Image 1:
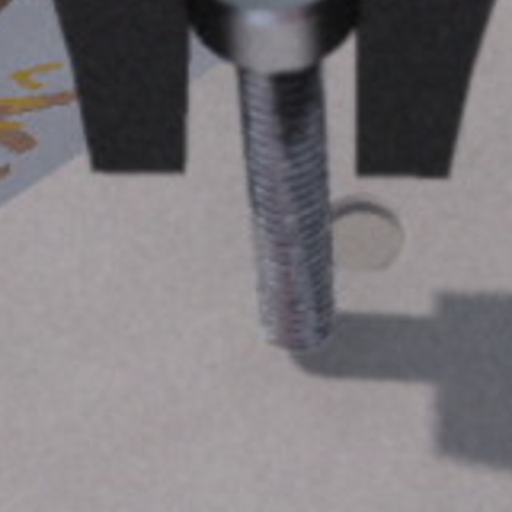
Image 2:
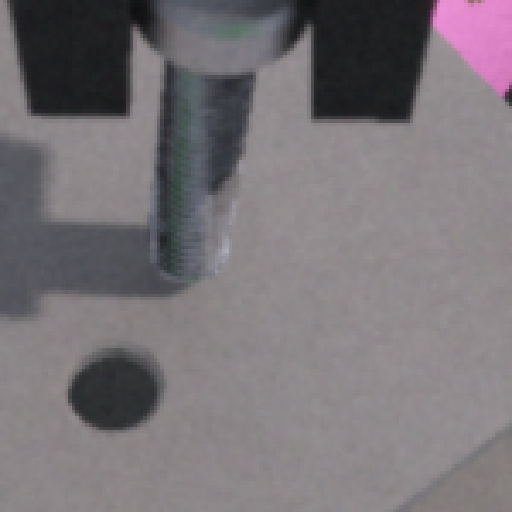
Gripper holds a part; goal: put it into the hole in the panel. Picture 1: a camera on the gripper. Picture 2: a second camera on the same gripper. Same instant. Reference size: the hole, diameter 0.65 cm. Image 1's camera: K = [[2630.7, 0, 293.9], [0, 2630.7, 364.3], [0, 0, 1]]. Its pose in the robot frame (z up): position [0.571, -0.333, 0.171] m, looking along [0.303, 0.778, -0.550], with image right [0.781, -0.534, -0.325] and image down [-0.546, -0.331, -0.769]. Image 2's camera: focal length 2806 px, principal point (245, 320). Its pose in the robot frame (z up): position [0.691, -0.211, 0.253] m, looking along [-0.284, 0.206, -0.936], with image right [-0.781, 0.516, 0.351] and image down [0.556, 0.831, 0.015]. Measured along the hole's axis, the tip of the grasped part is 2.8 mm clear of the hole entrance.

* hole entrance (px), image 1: (363, 233)
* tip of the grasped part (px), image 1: (298, 323)
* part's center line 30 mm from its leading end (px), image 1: (280, 80)
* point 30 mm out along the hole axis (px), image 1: (380, 10)
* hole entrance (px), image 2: (112, 386)
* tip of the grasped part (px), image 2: (187, 248)
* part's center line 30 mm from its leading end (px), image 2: (212, 54)
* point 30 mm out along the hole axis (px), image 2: (99, 183)
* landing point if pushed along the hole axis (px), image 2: (187, 265)
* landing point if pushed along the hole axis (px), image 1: (297, 340)
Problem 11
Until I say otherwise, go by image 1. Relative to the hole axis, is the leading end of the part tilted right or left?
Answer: right
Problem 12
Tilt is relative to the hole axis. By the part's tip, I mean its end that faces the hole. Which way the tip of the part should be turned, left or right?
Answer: It should be turned to the left.
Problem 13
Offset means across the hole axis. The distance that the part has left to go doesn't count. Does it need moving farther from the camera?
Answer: Yes.
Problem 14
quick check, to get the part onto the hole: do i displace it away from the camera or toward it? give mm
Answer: away from the camera, 9.9 mm
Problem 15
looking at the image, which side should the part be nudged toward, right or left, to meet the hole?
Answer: right
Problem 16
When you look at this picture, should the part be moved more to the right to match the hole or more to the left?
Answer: right
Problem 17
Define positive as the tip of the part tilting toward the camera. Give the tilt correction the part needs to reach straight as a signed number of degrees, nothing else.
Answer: -3.6
